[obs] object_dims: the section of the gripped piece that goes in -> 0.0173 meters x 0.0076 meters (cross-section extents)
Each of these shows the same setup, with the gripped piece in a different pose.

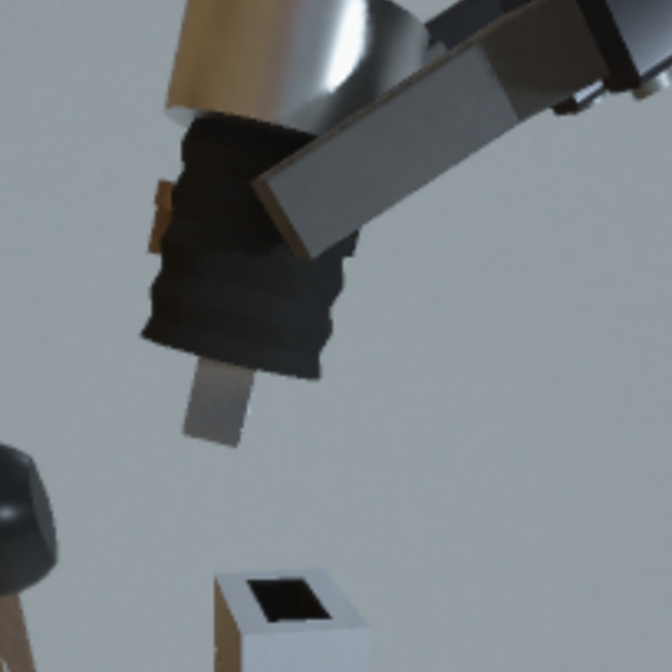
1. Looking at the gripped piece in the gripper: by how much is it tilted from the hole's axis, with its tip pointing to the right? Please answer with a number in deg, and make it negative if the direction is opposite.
-13

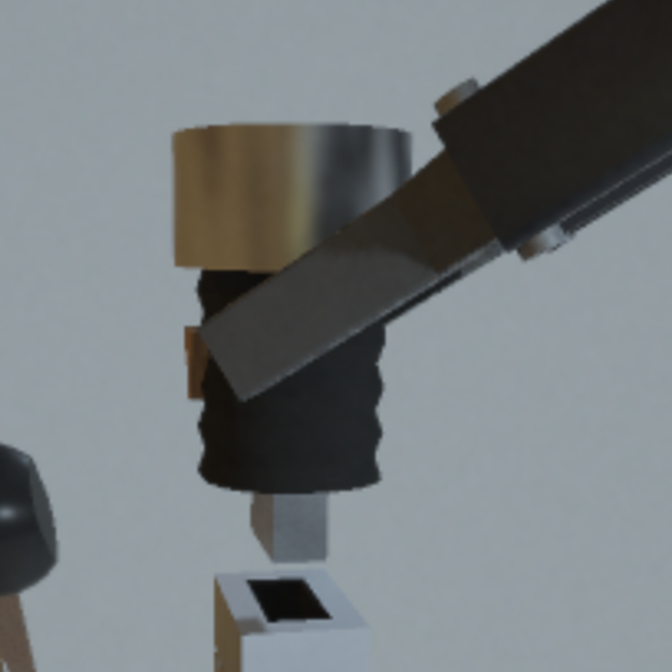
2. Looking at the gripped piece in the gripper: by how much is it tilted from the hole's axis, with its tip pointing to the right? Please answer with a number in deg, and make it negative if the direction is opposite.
0

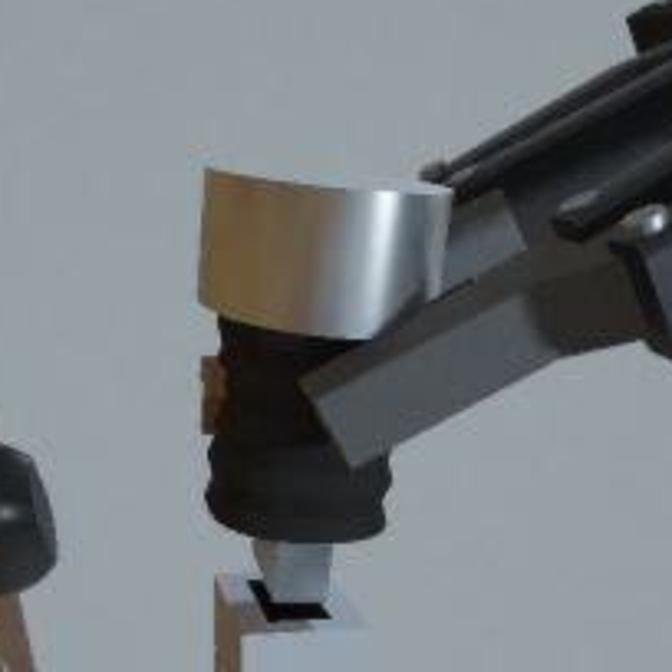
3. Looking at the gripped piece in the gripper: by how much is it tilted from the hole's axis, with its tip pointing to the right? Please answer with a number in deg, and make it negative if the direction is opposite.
-5

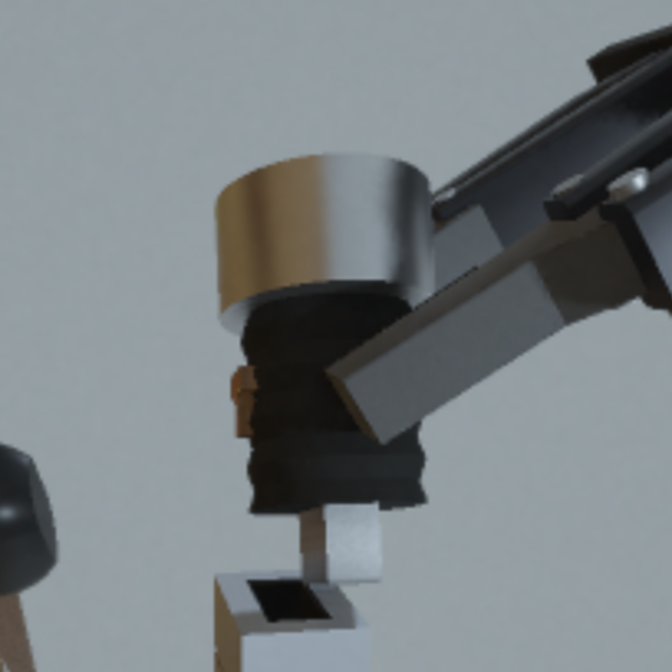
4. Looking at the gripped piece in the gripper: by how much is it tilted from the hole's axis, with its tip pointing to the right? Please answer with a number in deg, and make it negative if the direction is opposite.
4

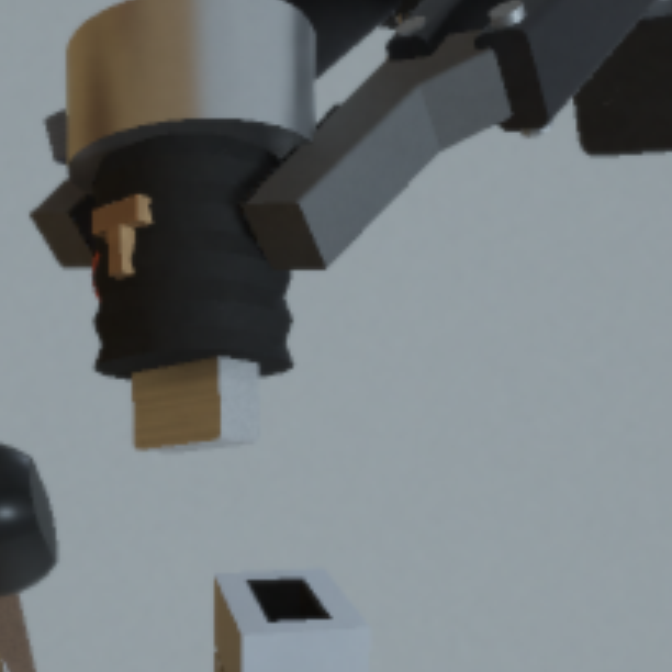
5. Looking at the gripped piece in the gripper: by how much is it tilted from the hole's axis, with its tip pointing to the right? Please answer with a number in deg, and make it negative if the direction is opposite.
1

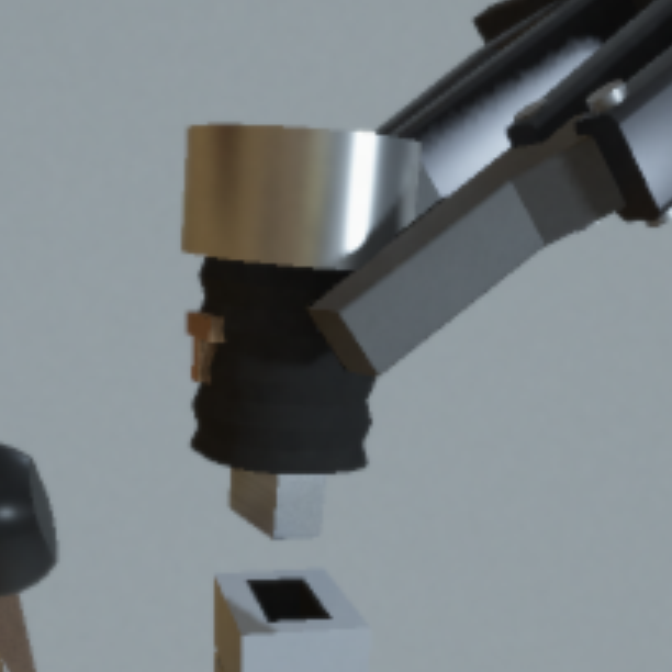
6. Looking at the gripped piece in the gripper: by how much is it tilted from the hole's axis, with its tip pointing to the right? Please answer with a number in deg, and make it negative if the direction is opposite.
-4

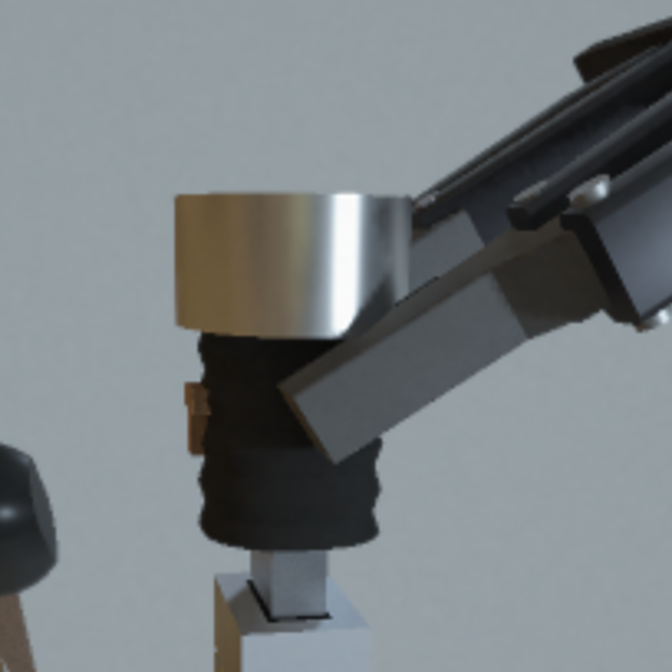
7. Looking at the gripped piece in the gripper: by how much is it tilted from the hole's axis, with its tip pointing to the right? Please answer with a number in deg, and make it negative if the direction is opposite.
0

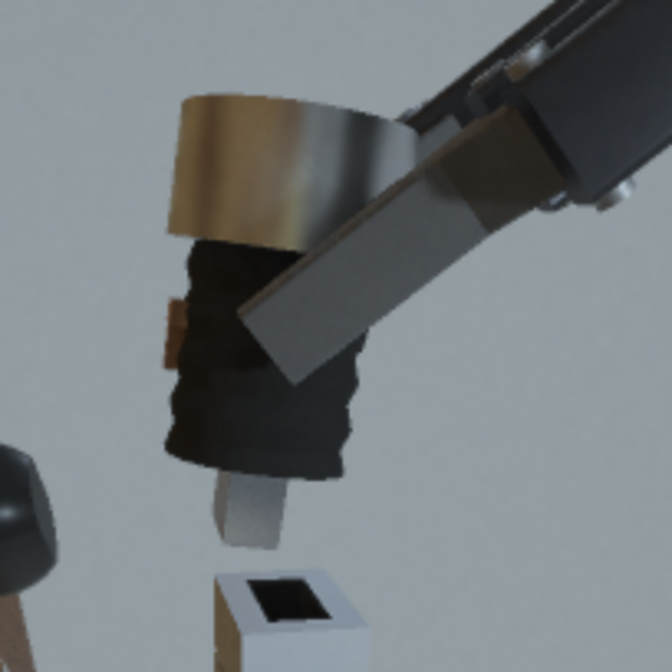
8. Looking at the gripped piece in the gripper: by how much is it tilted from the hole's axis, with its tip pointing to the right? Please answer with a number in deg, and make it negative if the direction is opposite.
-8
